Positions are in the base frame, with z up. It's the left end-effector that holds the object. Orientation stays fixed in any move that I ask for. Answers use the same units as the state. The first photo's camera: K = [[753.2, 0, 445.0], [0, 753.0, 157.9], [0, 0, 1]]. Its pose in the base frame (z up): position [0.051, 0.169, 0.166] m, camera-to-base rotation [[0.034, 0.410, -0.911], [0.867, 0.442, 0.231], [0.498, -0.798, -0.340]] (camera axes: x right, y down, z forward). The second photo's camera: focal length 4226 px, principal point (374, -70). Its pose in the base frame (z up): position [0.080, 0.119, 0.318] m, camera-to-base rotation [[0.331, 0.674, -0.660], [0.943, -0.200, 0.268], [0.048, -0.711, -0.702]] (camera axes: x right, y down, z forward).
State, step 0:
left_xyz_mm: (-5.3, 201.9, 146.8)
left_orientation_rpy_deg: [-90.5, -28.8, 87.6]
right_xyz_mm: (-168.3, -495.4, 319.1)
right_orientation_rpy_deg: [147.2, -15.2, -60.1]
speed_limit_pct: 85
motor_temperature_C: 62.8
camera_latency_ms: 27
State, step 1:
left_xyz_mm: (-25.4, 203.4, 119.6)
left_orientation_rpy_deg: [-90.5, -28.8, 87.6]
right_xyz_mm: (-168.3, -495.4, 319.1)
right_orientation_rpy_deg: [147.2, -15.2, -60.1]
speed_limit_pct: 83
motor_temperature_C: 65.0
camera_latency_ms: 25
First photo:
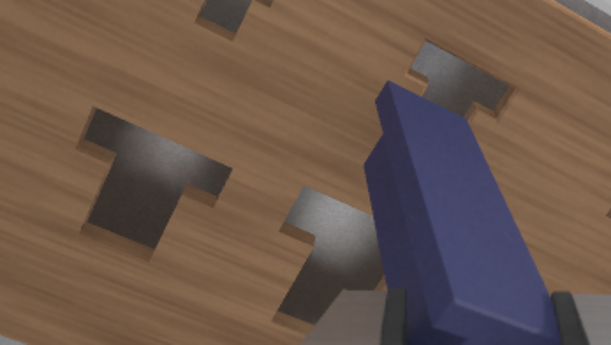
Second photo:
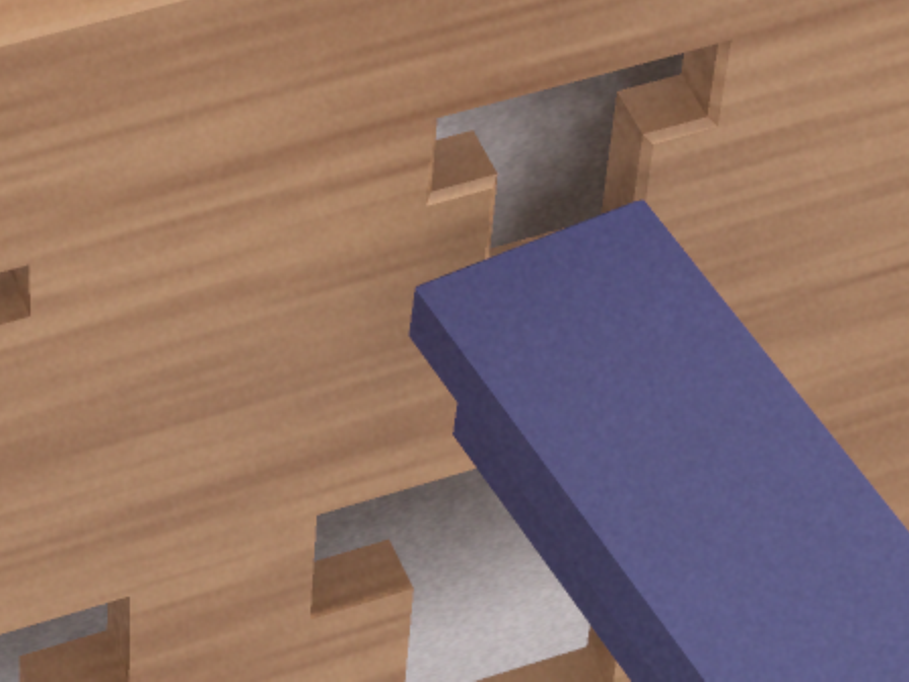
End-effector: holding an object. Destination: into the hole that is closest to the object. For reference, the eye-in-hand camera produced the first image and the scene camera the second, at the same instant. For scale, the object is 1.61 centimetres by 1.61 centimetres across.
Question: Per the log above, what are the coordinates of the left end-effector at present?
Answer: (-25.4, 203.4, 119.6)

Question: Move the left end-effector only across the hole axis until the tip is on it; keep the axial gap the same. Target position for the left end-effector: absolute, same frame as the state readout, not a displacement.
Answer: (-25.6, 208.4, 126.2)

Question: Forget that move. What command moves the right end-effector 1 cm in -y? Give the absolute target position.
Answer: (-168.3, -505.4, 319.1)
